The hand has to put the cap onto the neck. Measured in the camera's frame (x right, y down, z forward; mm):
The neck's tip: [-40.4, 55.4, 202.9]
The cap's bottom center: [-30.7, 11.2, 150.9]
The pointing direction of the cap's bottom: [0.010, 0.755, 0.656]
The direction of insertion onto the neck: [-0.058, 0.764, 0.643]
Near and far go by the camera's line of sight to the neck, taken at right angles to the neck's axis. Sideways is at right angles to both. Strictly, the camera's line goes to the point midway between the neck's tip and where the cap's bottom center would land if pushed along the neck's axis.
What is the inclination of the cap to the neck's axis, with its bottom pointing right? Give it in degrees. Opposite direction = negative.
4
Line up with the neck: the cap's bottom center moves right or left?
left
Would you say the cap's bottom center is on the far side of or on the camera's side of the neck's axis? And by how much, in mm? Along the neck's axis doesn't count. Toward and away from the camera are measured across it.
12.5 mm to the camera's side
